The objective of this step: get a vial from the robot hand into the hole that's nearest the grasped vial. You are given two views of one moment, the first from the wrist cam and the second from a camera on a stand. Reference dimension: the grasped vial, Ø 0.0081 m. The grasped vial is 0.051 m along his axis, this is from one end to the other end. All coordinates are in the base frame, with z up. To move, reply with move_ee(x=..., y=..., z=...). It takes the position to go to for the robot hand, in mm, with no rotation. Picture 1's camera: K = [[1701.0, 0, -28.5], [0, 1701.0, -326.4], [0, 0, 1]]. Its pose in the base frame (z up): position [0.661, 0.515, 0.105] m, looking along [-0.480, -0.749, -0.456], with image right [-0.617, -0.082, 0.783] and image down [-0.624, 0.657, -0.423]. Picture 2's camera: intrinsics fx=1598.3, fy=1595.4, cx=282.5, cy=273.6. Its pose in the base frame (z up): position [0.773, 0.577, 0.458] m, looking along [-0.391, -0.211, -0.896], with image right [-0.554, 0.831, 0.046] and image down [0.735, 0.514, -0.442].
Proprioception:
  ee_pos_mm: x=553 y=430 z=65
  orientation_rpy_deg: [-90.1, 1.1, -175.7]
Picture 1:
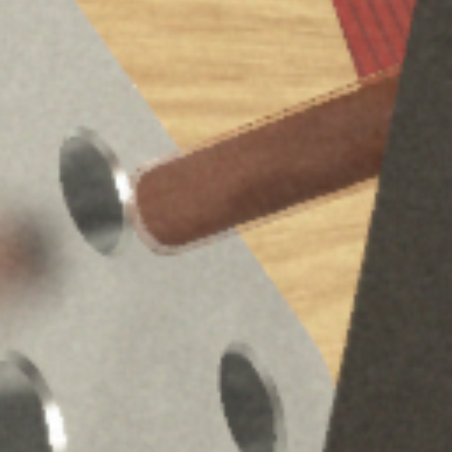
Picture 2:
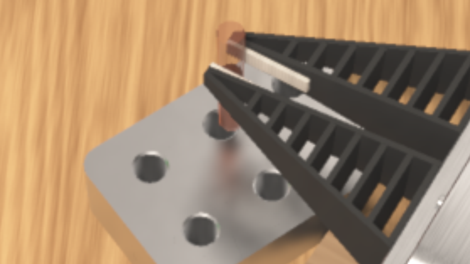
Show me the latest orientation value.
[-90.1, 1.1, -175.7]

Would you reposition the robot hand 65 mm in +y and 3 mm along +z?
move_ee(x=553, y=495, z=68)
